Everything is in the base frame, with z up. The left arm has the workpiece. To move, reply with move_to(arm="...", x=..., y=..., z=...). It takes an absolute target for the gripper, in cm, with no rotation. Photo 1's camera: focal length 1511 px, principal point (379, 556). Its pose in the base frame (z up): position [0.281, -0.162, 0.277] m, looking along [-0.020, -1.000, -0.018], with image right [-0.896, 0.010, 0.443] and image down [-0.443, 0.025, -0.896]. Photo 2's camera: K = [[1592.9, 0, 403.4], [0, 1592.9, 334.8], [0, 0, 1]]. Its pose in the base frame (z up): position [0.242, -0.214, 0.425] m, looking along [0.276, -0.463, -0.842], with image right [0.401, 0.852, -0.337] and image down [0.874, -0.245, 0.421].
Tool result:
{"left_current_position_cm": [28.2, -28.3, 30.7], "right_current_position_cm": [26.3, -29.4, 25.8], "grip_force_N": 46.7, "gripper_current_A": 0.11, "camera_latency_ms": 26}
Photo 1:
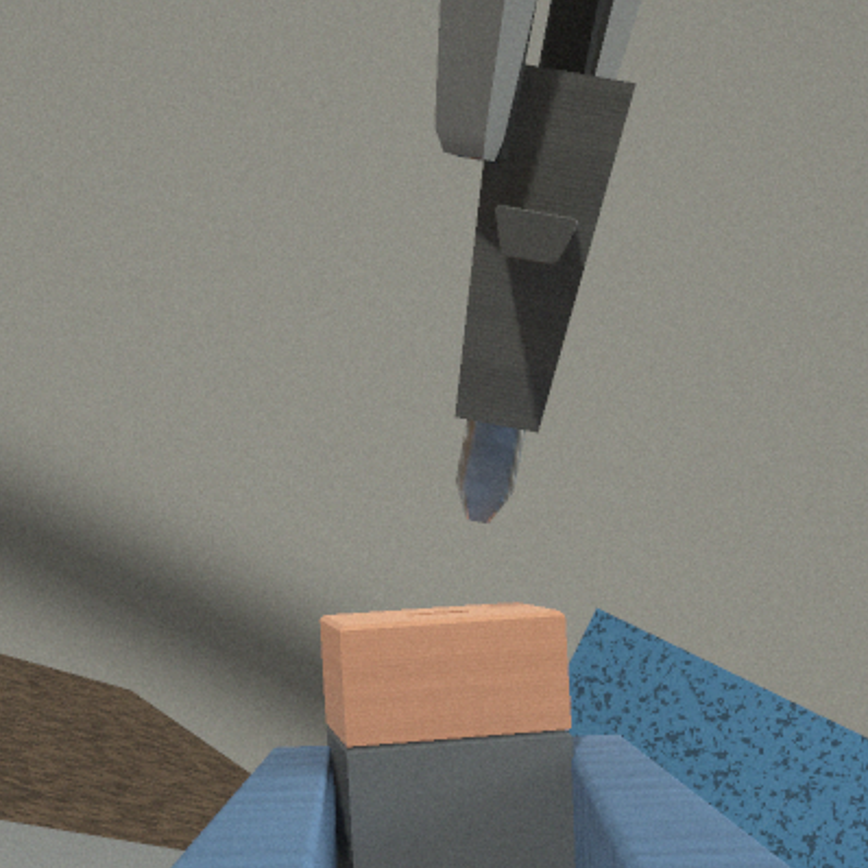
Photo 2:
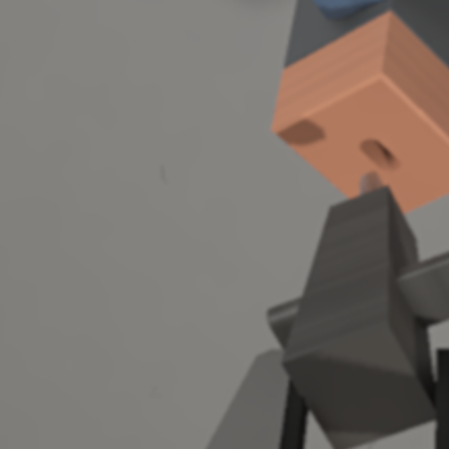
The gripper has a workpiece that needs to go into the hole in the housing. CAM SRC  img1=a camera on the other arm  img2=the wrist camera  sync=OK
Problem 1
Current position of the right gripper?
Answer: [26.3, -29.4, 25.8]
